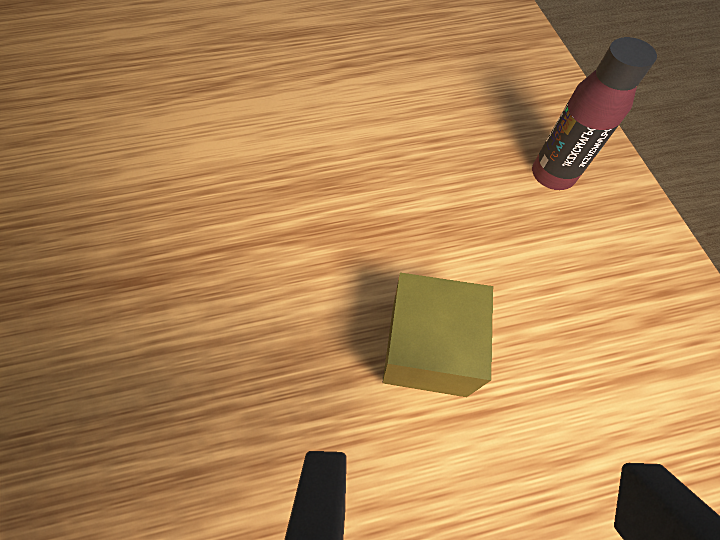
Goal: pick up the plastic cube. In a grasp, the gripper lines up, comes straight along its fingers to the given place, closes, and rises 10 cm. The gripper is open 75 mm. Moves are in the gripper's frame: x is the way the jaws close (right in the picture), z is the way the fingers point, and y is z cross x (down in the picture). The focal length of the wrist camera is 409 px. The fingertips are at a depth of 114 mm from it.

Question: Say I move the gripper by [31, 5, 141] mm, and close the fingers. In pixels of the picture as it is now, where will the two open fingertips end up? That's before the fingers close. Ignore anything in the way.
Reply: [406, 340] and [527, 344]

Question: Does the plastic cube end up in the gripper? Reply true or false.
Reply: false

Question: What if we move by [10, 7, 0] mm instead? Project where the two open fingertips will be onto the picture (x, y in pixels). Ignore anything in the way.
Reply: [379, 508] and [646, 519]

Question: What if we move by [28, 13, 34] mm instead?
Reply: [425, 457] and [631, 464]

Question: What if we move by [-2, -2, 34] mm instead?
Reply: [344, 414] and [553, 422]

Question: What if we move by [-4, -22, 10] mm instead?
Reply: [334, 391] and [588, 400]

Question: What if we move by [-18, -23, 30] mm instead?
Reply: [300, 362] and [519, 369]
